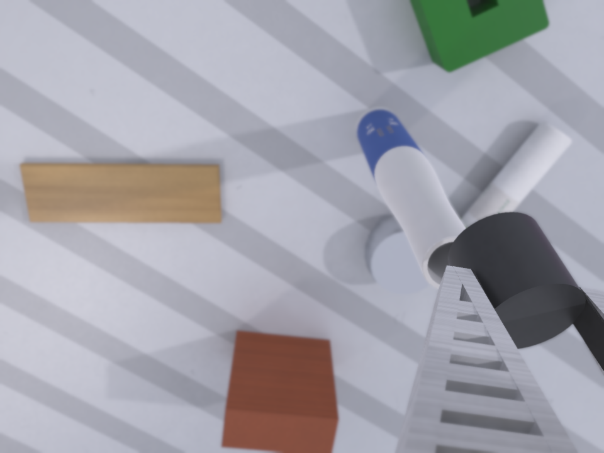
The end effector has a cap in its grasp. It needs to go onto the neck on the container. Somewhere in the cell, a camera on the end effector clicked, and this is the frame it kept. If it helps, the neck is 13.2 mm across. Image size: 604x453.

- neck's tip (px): [452, 264]
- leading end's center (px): [493, 245]
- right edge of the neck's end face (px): [483, 264]
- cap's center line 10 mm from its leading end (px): [515, 286]
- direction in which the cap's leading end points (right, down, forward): [-0.16, -0.69, 0.71]
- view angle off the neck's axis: 31.1°
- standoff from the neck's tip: 13.6 mm
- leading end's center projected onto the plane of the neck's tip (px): [472, 217]
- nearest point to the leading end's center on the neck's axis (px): [470, 296]

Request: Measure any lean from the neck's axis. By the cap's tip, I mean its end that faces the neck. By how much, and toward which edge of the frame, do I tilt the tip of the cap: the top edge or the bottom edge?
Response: 20.2° toward the bottom edge

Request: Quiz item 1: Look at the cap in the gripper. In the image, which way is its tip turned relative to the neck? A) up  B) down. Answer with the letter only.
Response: A

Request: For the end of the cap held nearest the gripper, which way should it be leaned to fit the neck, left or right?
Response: left

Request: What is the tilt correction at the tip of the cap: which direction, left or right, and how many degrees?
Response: Right, 8.1°

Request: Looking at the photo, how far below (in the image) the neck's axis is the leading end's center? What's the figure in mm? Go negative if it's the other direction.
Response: -10.9

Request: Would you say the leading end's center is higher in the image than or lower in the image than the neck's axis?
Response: higher
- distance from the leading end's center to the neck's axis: 11.3 mm
